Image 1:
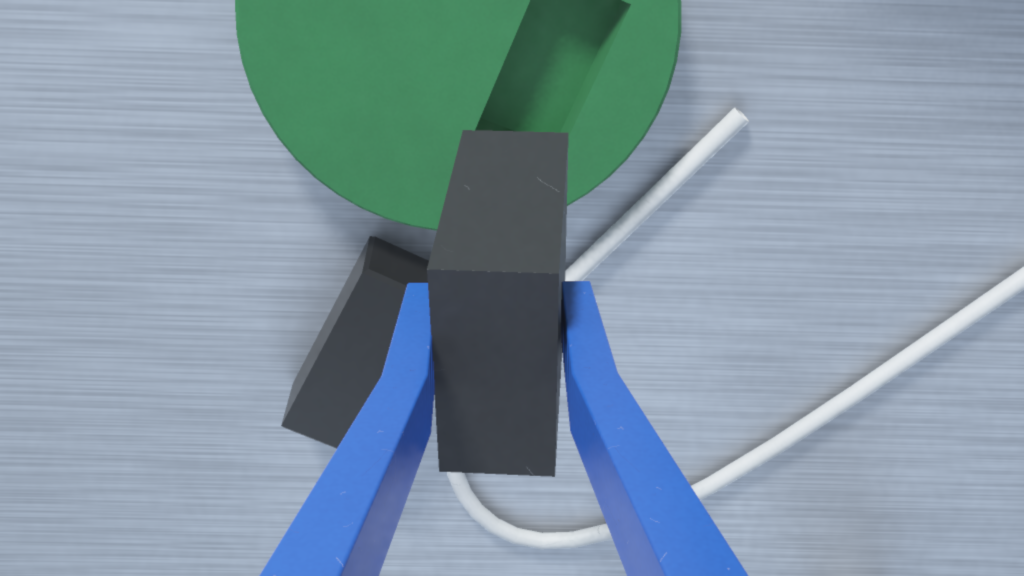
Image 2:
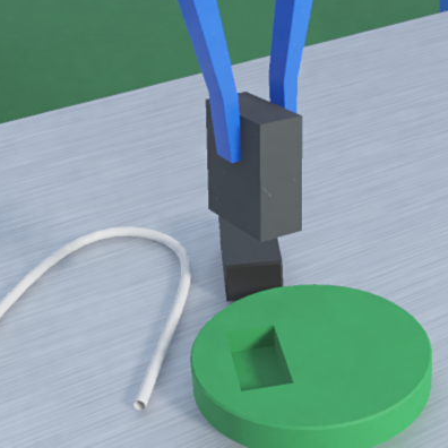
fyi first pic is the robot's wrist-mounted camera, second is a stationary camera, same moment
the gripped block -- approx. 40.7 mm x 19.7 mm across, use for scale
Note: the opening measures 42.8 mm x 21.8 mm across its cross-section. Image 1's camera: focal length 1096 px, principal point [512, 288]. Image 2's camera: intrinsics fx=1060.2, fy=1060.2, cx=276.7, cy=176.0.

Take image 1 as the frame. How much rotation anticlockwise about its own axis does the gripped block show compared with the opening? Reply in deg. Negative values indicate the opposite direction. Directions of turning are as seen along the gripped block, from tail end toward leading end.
23
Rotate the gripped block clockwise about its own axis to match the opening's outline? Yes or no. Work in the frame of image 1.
Yes
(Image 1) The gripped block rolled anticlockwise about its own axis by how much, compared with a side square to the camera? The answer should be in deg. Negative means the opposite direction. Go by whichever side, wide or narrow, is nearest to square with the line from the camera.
7
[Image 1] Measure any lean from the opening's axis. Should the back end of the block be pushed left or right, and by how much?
Right, 5°
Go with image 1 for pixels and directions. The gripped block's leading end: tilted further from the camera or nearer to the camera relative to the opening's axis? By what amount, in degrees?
Nearer, 3 degrees
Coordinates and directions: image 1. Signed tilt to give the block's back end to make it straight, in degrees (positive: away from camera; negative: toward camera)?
-3°
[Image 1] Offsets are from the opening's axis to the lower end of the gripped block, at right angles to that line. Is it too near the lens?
No
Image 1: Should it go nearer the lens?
Yes
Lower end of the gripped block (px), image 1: [516, 226]
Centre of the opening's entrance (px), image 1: [550, 69]
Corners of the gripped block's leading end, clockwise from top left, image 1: [462, 130], [568, 132], [564, 313], [469, 309]
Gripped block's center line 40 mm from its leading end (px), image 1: [499, 346]
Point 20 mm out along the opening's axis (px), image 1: [554, 99]
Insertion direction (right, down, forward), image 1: [-0.02, -0.50, 0.87]
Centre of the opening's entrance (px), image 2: [258, 356]
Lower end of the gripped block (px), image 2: [254, 219]
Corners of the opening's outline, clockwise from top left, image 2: [225, 332], [273, 325], [293, 383], [241, 391]
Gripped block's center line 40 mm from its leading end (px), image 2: [253, 128]
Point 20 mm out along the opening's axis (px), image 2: [255, 317]
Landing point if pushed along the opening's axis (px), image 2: [260, 335]
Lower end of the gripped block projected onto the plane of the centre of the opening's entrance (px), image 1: [511, 118]
